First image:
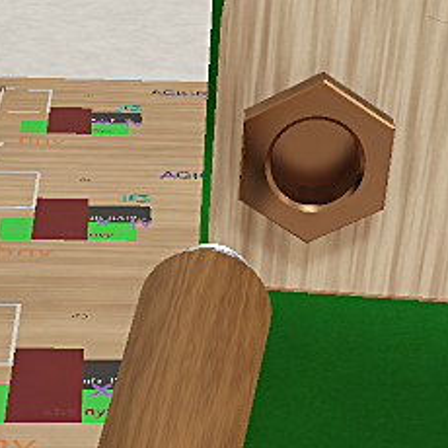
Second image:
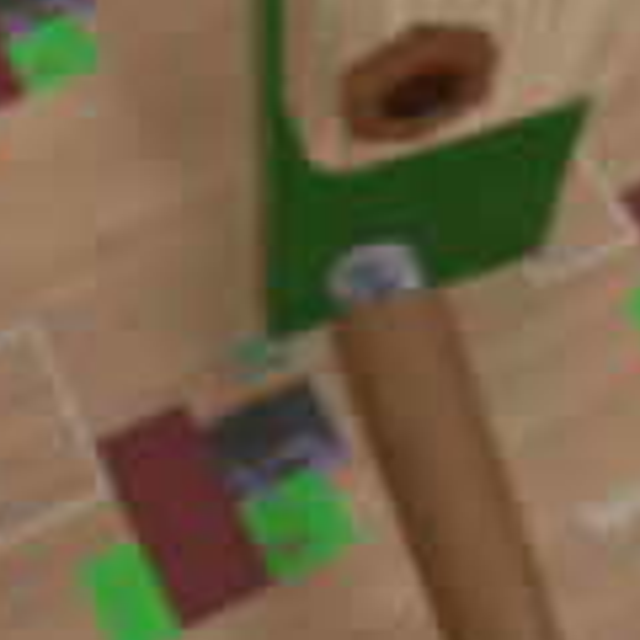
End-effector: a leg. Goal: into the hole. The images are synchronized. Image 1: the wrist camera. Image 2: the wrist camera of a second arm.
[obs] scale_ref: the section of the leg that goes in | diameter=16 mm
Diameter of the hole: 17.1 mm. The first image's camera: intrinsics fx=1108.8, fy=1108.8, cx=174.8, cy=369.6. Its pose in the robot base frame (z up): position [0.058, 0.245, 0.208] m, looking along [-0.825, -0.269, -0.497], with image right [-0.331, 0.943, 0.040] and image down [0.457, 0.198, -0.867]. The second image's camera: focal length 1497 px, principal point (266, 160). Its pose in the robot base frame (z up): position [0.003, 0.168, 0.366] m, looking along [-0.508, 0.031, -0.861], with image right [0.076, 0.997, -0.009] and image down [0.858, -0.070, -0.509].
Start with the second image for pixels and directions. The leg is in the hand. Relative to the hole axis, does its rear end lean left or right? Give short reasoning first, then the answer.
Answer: Leading end at (370, 265)
50 mm back along its center line: (463, 528)
If it were straight, that would be at (480, 522)
The difference has a component of 18.2 px left
At about 6.06 px/mm, that's 18.2 / 6.06 = 3.0 mm
Its rear end leans asin(3.0 / 50) = 3° that way, so its leading end points right
Answer: left
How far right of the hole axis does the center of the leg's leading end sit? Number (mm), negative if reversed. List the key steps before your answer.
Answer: Leading end at (370, 265), hole at (423, 98)
Gap along the axis ≈ 21.1 mm
Pushed straight in, it lands at (329, 170)
Its miss has a component of 115.4 px left
Scale that way ≈ 5.44 px/mm
Offset = 115.4 / 5.44 = 21.2 mm
Answer: -21.2
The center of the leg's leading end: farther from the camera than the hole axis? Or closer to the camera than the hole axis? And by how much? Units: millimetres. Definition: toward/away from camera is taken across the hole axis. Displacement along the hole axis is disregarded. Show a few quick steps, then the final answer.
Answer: The second image: leading end at (370, 265), hole at (423, 98)
The first image: leading end at (211, 281), hole at (315, 165)
Let g be the gap along the axis, d the offset away from the second image's camera, and s the offset to the right in the second image
s ≈ -21.2 mm
In the second image it looks 23.1 mm out along the axis: 0.88 g + 0.48 d + 0.02 s = 23.1
In the first image it looks 18.4 mm out along the axis: 0.33 g + 0.94 d - 0.07 s = 18.4
Solving: g = 20.9 mm, d = 10.7 mm
Answer: farther, 10.7 mm
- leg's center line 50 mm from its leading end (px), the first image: (173, 434)
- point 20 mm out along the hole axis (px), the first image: (318, 203)
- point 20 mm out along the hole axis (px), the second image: (467, 189)
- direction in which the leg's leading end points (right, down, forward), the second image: [-0.27, -0.83, 0.48]
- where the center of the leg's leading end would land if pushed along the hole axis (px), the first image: (217, 236)
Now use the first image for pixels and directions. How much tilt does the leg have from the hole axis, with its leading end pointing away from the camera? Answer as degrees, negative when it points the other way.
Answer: -1
